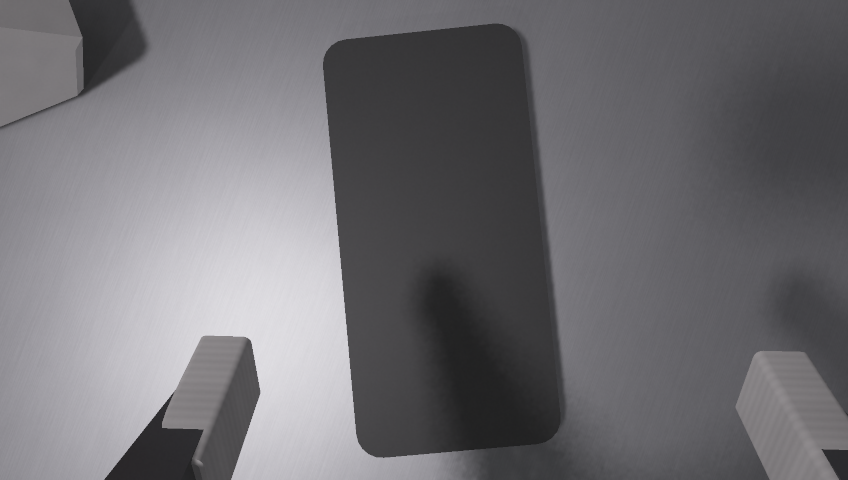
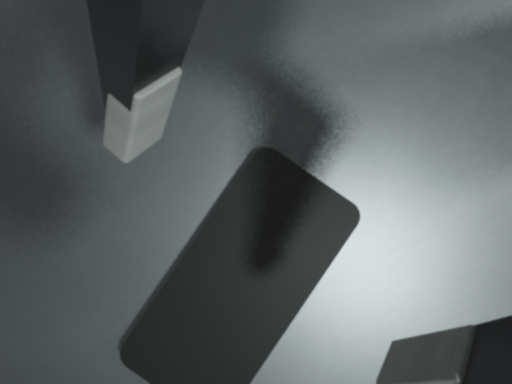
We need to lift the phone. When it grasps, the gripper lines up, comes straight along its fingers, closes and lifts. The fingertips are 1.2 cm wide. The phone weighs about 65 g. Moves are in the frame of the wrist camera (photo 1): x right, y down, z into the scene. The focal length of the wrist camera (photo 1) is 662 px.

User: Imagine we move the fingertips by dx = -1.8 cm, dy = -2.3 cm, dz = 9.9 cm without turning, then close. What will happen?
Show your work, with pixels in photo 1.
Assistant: Open fingertips: (276, 240) and (543, 246)
Their height above the table: 1.1 cm
Way in: a finger hits the phone at (544, 266).
Answer: A finger hits the phone on the way in.

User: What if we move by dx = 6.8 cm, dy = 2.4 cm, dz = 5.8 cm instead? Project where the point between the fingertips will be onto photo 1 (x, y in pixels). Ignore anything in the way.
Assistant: (725, 416)

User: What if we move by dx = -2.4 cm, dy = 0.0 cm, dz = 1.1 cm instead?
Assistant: (373, 361)

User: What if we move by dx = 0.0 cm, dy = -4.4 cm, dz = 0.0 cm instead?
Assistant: (495, 132)

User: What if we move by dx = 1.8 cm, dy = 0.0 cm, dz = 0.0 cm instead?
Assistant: (594, 373)

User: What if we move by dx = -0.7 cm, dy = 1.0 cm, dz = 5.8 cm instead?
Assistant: (447, 367)

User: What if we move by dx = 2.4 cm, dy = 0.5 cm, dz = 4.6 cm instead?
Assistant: (570, 355)
